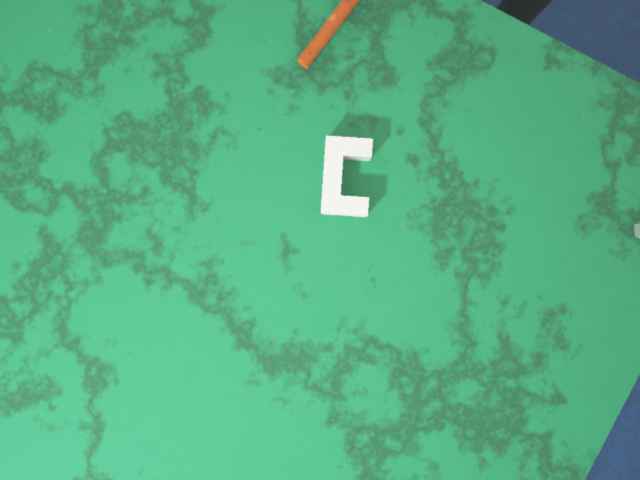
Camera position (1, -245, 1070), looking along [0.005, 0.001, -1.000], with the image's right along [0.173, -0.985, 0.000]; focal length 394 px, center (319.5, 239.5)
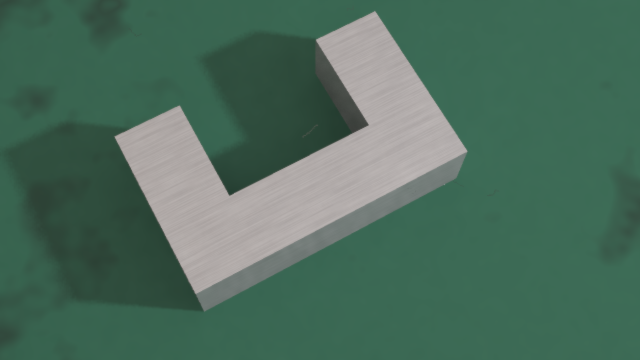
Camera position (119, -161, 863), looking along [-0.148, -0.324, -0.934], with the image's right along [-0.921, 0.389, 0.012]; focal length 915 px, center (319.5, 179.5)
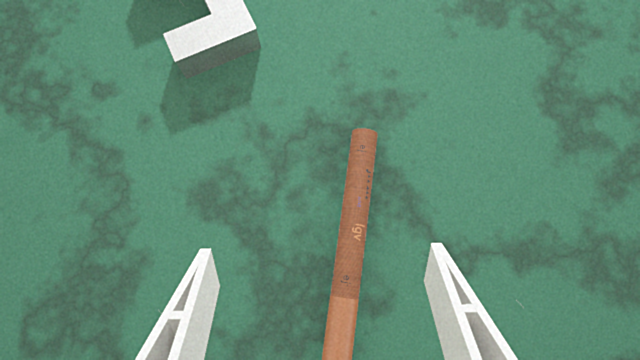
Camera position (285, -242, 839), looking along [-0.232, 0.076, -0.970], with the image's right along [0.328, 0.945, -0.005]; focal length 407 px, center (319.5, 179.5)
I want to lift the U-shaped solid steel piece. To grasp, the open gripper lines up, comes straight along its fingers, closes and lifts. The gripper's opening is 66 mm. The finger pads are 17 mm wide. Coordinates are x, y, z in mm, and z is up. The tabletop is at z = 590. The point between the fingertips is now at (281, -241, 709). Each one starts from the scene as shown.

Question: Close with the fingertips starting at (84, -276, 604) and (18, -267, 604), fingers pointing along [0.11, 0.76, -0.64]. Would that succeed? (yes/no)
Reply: yes

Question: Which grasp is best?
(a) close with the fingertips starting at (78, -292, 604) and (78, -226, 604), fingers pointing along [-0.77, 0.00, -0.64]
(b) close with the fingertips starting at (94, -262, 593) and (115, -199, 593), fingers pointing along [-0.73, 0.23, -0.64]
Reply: (a)
